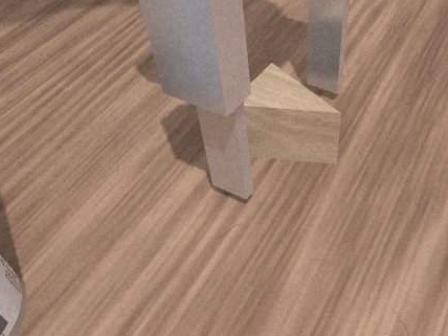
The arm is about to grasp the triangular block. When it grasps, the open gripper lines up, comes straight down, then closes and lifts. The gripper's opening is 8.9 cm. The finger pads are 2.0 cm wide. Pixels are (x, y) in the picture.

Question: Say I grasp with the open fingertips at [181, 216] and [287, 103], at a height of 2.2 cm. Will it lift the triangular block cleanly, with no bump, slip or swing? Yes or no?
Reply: No
